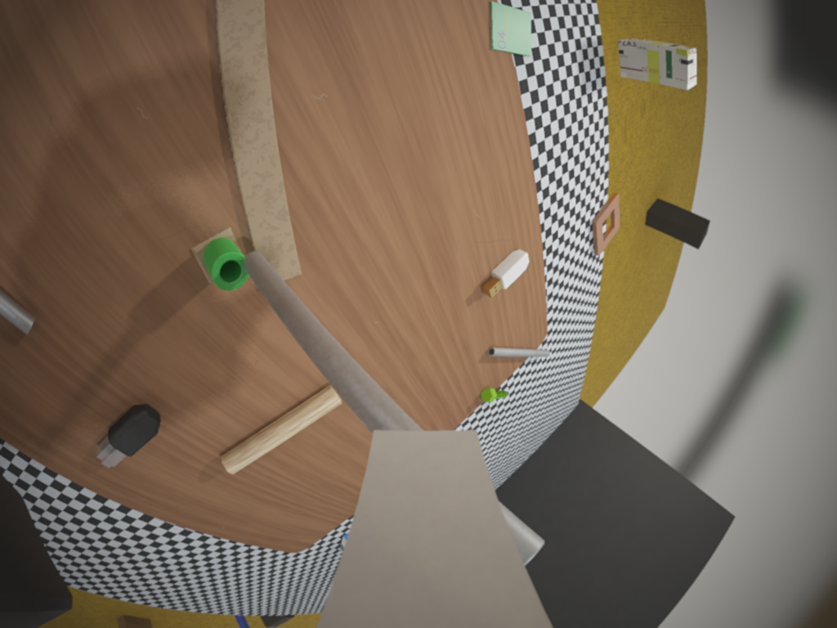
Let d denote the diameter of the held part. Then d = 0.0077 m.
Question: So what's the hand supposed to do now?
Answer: Tilt the held part's back end 6.0 deg toward the top of the picture, pivoting on its tip. Move the held part 8.3 mm to the left and 2.1 mm toward the bottom of the picture. Then push it straight in.

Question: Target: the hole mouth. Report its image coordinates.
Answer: (231, 272)

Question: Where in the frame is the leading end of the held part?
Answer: (253, 261)

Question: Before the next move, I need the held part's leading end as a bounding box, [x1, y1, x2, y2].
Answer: [243, 251, 263, 271]

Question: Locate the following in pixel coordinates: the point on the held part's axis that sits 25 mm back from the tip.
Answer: (279, 295)

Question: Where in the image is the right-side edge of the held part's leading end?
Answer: (263, 258)

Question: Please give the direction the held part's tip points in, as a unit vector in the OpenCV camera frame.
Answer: [-0.66, -0.51, 0.56]

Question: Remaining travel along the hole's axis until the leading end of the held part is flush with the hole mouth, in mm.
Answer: 3.3 mm

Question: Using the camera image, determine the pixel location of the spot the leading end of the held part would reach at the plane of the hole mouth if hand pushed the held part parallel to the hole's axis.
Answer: (250, 259)
